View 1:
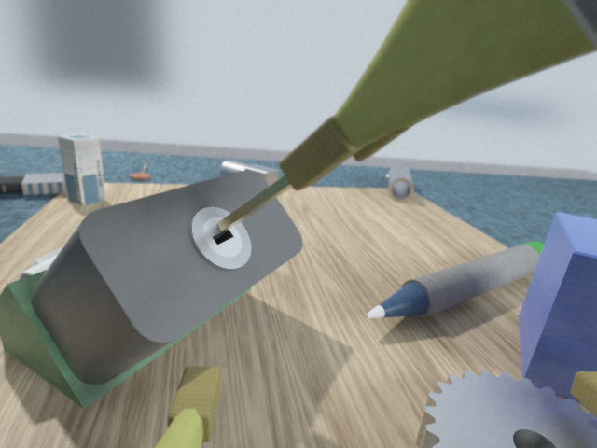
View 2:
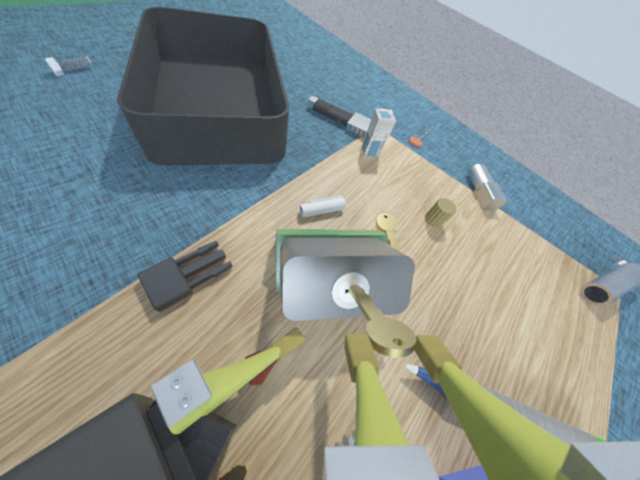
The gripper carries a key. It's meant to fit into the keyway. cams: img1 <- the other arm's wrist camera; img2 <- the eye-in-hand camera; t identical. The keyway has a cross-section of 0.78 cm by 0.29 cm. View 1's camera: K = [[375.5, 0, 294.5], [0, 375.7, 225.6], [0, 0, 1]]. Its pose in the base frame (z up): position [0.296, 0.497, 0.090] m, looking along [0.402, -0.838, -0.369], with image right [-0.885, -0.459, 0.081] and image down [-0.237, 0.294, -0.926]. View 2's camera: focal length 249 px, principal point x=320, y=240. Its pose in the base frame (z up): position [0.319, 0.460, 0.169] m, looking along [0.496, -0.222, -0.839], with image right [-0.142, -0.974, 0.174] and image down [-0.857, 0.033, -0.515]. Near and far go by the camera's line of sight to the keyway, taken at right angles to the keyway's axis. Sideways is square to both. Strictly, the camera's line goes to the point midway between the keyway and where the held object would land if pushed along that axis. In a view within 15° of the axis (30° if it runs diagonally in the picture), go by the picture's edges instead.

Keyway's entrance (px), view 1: x=223, y=236
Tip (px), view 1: x=221, y=228
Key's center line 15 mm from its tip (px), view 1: x=254, y=205
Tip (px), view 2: x=353, y=286
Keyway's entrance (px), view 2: x=351, y=291
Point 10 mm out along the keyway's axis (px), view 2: x=357, y=299
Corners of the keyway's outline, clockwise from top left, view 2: x=344, y=288, x=358, y=288, x=357, y=293, x=344, y=293
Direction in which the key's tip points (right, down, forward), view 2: [-0.23, -0.31, 0.92]
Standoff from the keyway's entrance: 0 mm
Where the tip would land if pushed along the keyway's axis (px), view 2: x=353, y=286
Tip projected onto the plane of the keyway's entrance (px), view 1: x=220, y=228
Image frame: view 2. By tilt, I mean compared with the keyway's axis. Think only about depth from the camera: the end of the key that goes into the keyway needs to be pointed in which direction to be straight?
Away from the camera
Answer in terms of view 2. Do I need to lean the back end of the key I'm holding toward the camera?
Yes.
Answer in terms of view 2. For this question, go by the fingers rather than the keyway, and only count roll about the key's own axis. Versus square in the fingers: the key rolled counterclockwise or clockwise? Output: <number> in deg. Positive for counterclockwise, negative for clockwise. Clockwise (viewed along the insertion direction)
-1
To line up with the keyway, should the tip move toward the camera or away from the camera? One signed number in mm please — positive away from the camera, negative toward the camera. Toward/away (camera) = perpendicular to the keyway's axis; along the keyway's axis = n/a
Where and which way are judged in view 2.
1
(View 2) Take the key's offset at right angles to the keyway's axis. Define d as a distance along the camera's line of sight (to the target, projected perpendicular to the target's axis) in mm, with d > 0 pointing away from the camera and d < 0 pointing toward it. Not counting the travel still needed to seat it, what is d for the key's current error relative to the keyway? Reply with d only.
-1
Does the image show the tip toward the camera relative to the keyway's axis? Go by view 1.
No
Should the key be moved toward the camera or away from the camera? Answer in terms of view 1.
toward the camera
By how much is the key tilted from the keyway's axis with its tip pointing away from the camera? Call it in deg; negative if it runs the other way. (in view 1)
-2
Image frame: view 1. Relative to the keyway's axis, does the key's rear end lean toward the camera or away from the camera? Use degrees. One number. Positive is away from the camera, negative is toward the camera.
2
